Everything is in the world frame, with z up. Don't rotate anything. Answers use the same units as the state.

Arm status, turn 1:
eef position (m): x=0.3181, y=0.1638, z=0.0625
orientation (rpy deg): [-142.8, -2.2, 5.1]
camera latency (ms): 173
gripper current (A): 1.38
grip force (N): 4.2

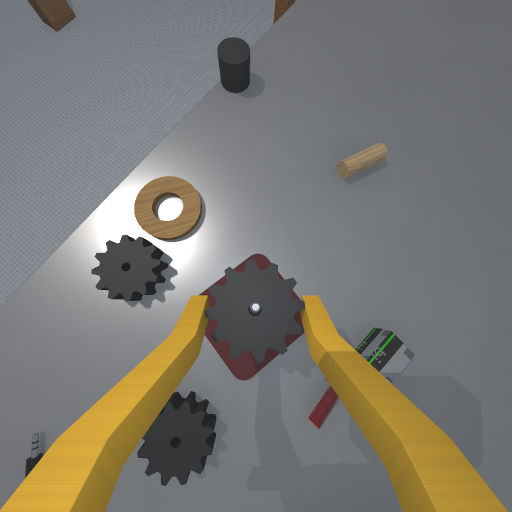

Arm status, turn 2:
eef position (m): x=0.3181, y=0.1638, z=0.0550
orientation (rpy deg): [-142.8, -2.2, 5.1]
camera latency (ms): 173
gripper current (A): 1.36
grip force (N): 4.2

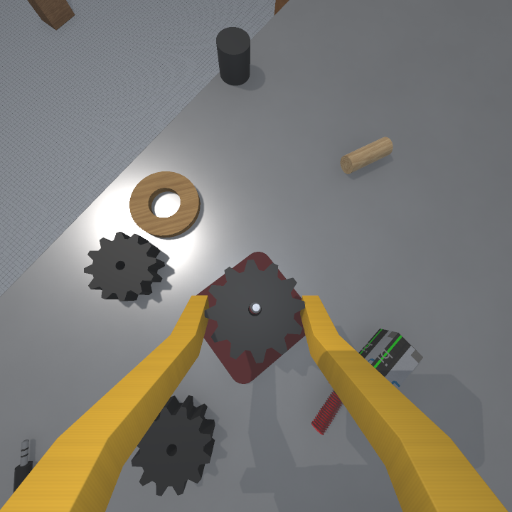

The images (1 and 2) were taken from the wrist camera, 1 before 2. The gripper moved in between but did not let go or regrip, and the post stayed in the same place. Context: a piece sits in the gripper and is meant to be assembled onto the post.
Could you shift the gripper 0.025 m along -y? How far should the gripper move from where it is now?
x=0.0000, y=-0.0250, z=0.0000
